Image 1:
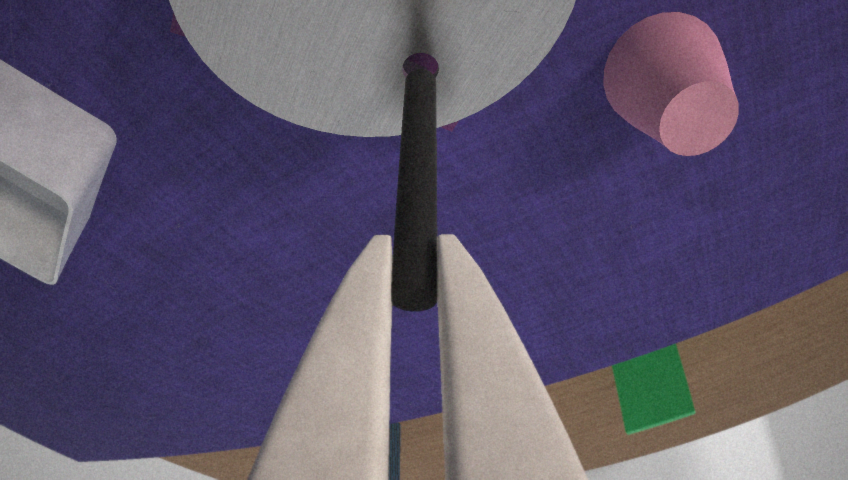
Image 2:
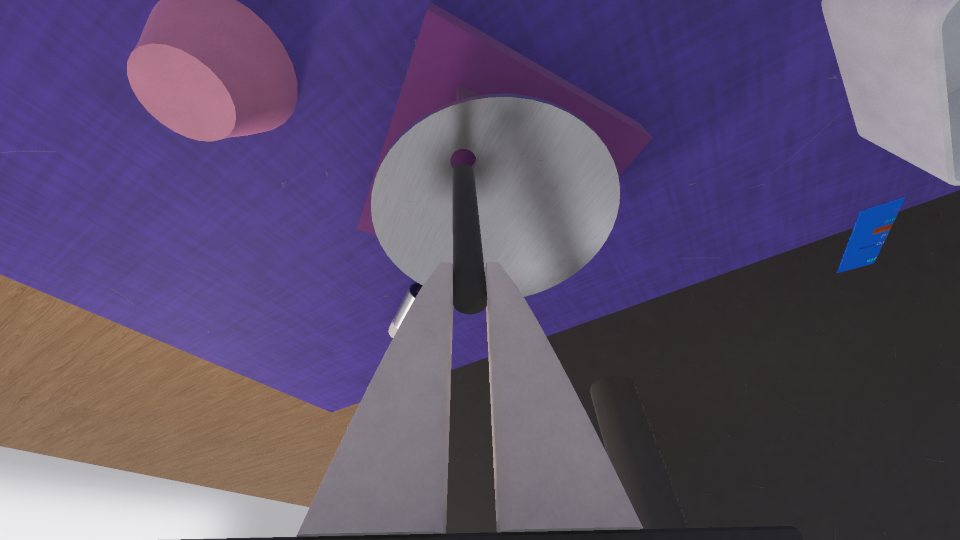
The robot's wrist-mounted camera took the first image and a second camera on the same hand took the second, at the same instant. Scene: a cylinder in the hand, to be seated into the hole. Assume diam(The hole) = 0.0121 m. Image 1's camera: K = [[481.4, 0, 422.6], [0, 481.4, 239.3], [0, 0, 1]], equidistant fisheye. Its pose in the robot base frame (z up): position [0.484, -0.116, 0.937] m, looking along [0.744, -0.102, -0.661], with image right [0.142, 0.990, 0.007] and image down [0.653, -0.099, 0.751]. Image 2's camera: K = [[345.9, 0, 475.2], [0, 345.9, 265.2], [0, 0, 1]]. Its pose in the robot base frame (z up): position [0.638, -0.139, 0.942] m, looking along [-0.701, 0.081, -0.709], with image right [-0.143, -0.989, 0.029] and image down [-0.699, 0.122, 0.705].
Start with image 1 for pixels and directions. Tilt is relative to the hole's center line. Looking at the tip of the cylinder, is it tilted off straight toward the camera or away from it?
Toward

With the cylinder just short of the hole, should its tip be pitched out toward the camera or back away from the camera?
Back away from the camera

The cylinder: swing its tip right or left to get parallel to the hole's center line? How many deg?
Left, 1°

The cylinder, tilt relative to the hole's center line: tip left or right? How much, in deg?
Right, 1°

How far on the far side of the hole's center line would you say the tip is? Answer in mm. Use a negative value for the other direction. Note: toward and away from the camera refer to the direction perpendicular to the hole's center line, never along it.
-1
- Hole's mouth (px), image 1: x=420, y=68
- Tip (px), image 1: x=420, y=81
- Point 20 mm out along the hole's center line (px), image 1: x=420, y=100
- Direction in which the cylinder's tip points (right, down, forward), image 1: [0.02, -0.79, 0.61]
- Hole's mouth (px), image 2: x=463, y=161
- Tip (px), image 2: x=463, y=174
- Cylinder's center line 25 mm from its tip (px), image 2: x=465, y=203
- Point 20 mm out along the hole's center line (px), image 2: x=463, y=184
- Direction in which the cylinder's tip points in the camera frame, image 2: [-0.05, -0.65, 0.75]
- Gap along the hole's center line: 10 mm
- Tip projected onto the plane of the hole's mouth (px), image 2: x=463, y=162
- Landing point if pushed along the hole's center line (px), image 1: x=420, y=66

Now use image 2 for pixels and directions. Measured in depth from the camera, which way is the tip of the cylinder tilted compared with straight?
Away from the camera
